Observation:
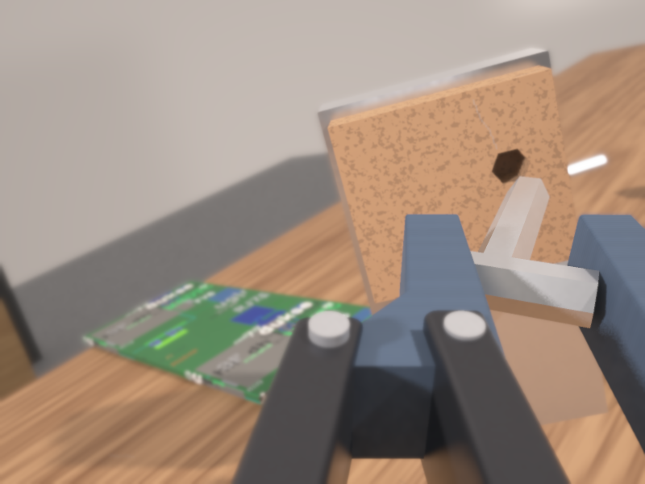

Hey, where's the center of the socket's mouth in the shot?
[510, 167]
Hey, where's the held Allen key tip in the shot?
[528, 193]
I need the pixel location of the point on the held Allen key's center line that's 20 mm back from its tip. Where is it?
[513, 230]
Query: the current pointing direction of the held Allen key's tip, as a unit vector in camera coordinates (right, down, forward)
[0.39, -0.39, 0.84]
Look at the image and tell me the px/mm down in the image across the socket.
4.5
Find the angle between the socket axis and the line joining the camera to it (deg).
17
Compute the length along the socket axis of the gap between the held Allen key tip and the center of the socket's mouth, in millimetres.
15.1
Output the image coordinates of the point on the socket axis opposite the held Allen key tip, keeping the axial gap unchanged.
[525, 182]
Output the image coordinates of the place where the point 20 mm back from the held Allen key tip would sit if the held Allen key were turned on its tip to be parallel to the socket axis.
[554, 222]
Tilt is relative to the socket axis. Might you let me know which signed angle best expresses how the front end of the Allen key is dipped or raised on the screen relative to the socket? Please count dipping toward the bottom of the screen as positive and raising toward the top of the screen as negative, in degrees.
-6°
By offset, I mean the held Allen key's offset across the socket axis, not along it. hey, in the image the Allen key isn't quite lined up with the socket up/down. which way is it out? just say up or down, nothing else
down
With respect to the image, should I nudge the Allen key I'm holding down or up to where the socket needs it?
up
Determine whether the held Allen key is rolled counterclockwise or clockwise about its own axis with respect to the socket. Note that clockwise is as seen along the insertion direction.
clockwise
